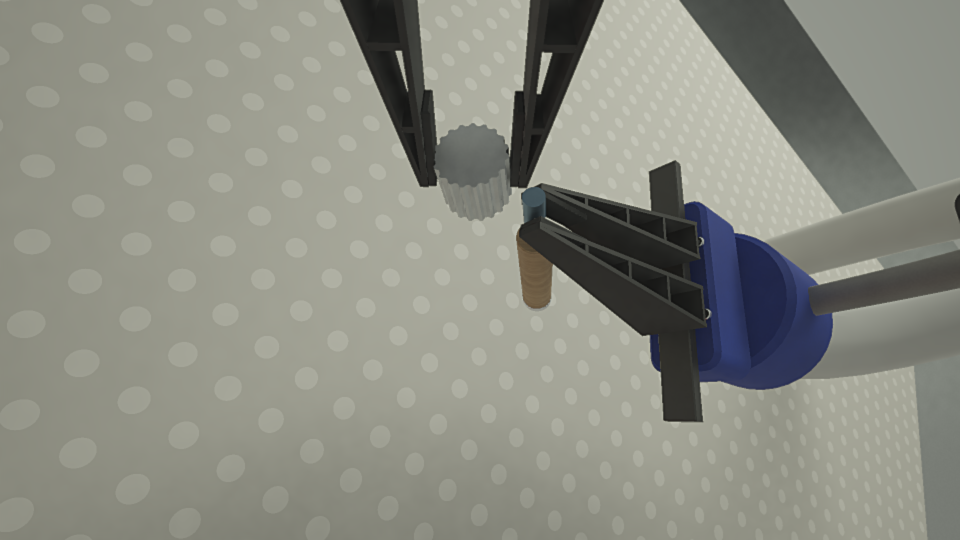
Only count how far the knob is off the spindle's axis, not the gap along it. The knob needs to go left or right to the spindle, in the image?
Right
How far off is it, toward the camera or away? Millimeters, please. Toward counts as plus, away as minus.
+2.9 mm
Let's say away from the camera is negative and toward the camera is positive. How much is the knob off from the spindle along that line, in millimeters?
+2.9 mm
